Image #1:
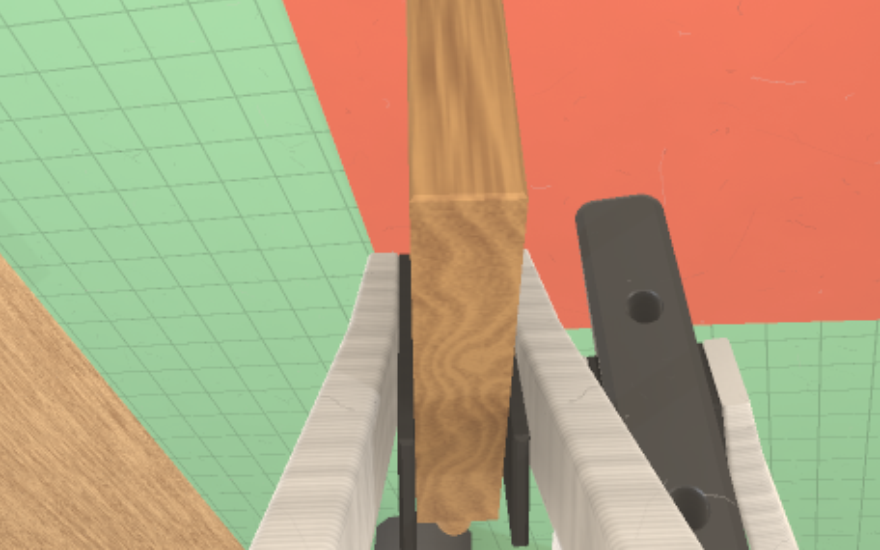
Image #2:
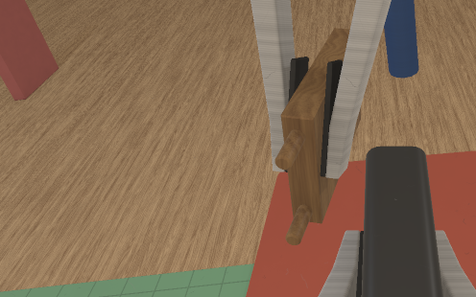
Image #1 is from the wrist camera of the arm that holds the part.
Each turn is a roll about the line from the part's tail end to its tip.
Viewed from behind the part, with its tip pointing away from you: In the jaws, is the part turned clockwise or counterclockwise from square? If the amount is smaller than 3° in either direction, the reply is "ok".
ok

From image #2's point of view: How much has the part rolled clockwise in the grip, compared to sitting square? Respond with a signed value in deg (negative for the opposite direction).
0

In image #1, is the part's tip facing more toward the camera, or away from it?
away
